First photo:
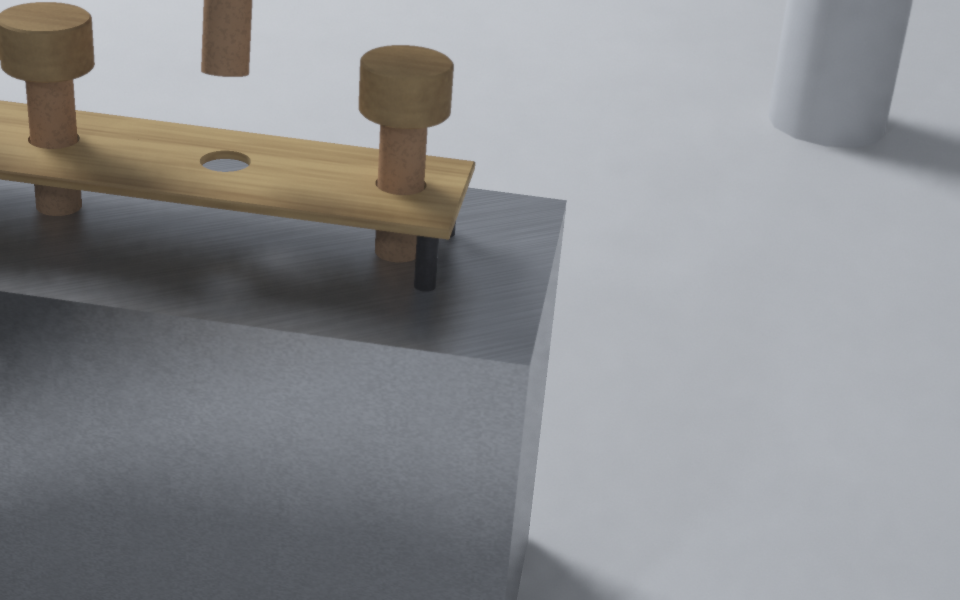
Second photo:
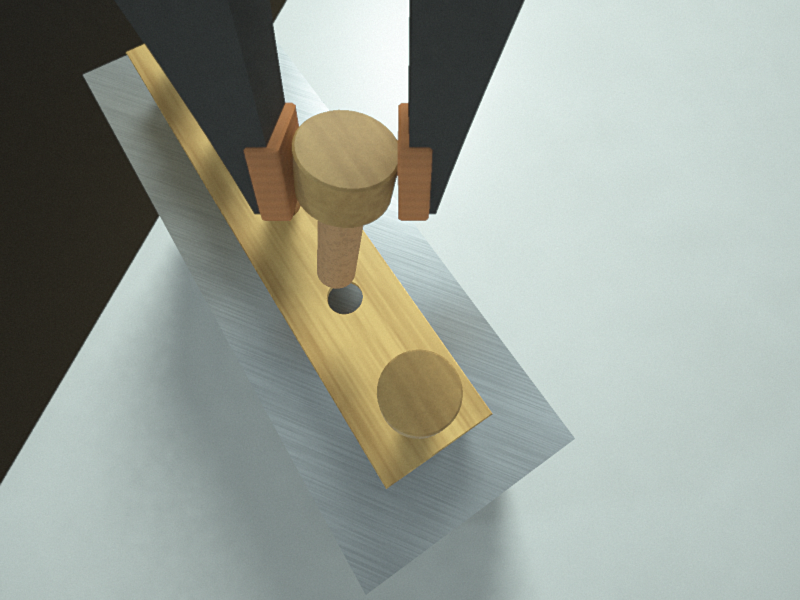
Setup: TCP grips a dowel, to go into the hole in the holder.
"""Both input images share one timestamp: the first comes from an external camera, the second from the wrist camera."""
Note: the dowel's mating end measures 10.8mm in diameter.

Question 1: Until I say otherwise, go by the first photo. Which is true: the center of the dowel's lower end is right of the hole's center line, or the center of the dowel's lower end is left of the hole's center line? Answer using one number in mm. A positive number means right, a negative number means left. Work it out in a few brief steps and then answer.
Bottom at (225, 72), hole at (225, 161)
Gap along the axis ≈ 21.9 mm
Pushed straight in, it lands at (226, 161)
Its miss has a component of 0.9 px right
Scale that way ≈ 4.35 px/mm
Offset = 0.9 / 4.35 = 0.2 mm
Final answer: 0.2

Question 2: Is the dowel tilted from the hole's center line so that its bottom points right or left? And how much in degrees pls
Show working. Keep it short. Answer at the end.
Bottom at (225, 72)
10 mm back along its center line: (226, 28)
If it were straight, that would be at (224, 30)
The difference has a component of 2.5 px right
At about 4.55 px/mm, that's 2.5 / 4.55 = 0.5 mm
Its tail end leans asin(0.5 / 10) = 3° that way, so its bottom points left
Final answer: left, 3°

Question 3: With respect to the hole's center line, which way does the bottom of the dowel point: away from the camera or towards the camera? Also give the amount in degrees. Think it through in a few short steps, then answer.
If it were straight, the dowel would be seen about 69° from end-on
It's seen about 80° from end-on
Its tail end leans 80 - 69 = 11° away from the camera, so its bottom points towards the camera
Final answer: towards, 11°
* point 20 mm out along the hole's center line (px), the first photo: (224, 80)
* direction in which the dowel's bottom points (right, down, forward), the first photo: [-0.09, 0.95, 0.30]
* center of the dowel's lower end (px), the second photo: (336, 271)
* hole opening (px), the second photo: (344, 297)
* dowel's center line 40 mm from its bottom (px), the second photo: (345, 174)
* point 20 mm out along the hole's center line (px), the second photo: (336, 273)
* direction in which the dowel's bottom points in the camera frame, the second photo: [-0.17, 0.44, 0.88]
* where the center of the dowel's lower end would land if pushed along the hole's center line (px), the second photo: (345, 297)
